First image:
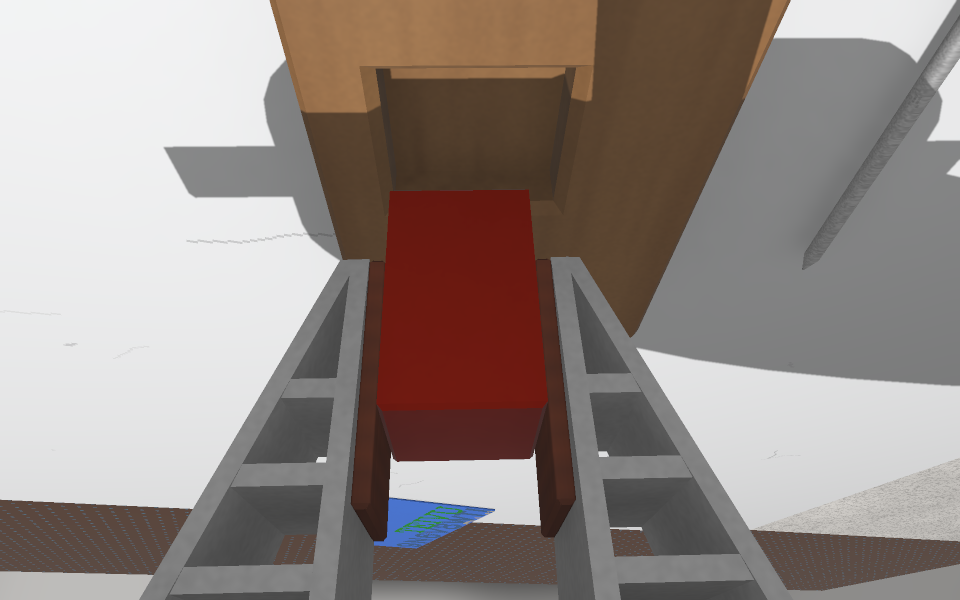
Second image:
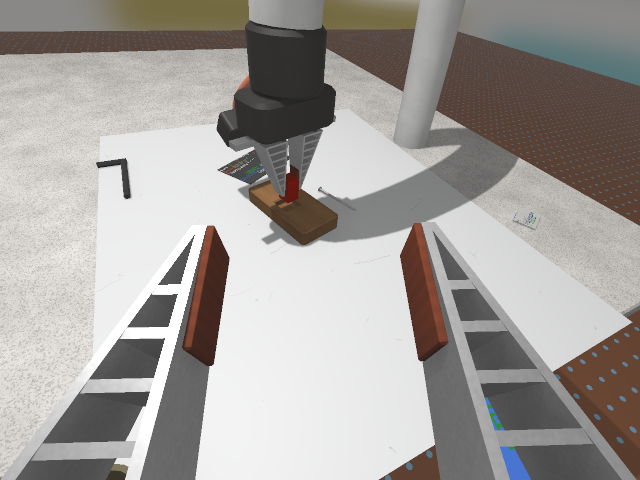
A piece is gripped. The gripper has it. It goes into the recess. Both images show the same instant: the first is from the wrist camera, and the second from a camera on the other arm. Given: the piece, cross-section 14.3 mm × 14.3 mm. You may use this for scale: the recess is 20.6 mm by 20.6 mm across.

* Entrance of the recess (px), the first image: (475,151)
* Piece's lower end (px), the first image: (460,230)
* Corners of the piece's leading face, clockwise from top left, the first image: (394,190), (524,189), (515,264), (405,265)
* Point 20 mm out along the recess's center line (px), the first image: (480,297)
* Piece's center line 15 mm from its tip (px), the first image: (461,348)
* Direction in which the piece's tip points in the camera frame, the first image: [-0.02, -0.85, 0.53]
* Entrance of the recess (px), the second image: (288,202)
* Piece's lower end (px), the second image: (288,198)
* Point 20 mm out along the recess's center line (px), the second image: (287,186)
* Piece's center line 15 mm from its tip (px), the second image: (288,185)
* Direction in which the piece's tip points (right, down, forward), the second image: [-0.07, 0.73, 0.68]
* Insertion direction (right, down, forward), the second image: [-0.07, 0.73, 0.68]
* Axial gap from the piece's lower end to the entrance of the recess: 8.7 mm
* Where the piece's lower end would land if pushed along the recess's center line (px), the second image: (288,205)
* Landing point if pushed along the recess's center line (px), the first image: (459,173)
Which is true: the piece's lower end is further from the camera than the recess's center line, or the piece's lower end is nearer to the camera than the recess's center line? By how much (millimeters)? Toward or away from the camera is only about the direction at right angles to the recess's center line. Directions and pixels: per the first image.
Further, 3.6 mm
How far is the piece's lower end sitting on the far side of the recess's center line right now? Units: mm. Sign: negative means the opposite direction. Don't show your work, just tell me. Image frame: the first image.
3.6
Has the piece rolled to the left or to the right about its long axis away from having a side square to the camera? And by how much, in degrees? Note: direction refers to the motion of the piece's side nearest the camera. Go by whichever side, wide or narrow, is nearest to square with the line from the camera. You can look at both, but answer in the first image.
0°
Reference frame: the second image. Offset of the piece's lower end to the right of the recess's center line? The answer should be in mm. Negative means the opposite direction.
0.7
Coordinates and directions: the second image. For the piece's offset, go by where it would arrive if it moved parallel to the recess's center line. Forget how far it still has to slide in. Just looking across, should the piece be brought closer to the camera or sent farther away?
farther away
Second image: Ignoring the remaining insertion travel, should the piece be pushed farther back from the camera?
Yes.
